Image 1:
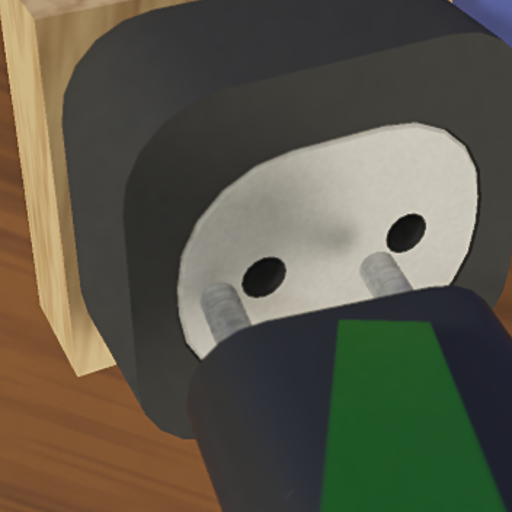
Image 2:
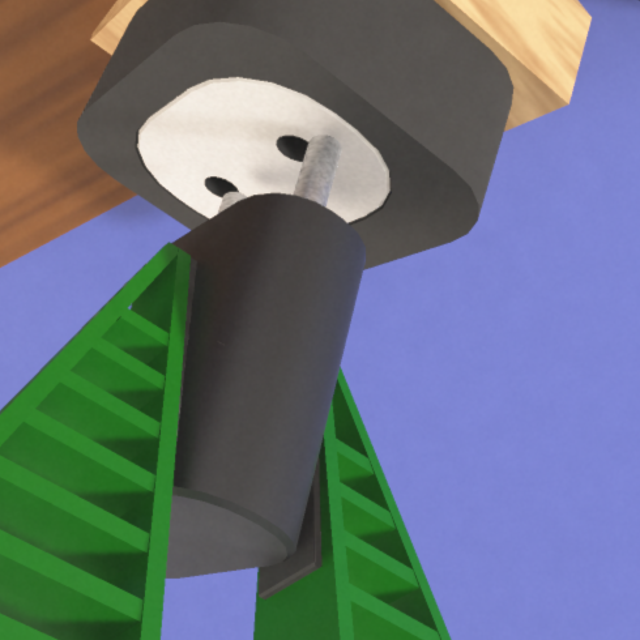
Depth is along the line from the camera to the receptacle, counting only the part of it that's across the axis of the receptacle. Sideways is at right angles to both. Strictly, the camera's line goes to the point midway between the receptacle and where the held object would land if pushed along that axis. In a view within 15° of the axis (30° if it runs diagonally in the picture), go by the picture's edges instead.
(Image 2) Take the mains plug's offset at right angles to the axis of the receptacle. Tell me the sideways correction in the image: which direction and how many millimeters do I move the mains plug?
Left, 3 mm
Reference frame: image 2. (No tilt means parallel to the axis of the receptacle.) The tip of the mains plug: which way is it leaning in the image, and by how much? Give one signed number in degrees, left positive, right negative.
3°
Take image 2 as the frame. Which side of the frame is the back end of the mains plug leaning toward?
Right
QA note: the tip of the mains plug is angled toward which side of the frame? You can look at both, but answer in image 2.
Left
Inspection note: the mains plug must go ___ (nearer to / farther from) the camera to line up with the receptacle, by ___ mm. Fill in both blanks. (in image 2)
Farther from, 6 mm
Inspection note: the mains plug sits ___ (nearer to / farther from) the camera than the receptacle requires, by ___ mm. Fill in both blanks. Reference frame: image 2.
Nearer to, 6 mm
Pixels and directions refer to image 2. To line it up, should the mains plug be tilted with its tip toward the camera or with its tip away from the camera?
Tilt it 8° with its tip toward the camera.
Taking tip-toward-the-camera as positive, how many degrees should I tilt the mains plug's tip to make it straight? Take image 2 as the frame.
8 degrees
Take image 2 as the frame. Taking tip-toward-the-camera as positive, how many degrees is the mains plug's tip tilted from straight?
-8 degrees
